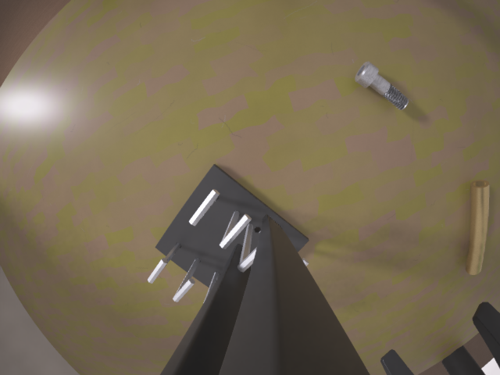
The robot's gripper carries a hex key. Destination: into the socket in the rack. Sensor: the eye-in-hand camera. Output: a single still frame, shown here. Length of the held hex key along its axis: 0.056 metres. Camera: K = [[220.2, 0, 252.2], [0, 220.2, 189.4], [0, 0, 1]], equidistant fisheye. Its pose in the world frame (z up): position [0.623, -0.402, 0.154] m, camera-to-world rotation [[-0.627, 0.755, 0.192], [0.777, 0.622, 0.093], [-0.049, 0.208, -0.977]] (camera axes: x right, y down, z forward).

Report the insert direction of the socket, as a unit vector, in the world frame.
[0.00, 0.00, -1.00]
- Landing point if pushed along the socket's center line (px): (250, 224)
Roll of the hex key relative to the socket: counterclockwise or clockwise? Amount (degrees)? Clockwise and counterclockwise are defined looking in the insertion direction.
Unclear from this view: somewhere between 17° clockwise and 25° counterclockwise. A closer look or another angle would help.
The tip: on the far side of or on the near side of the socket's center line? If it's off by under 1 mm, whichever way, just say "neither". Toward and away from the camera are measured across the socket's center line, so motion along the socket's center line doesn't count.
Near side
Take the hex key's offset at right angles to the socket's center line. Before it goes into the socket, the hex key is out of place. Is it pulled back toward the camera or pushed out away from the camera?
Pulled back
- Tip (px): (250, 226)
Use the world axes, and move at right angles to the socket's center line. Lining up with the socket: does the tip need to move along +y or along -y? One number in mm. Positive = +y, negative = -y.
6.8
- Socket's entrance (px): (257, 230)
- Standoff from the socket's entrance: 3.6 mm
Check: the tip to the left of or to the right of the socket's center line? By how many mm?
5.6 mm left
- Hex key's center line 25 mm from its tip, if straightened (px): (247, 241)
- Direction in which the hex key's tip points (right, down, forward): [0.05, -0.21, 0.98]
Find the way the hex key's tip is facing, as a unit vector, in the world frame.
[0.00, 0.00, -1.00]
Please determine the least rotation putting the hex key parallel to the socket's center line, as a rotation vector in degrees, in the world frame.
[0, 0, 0]
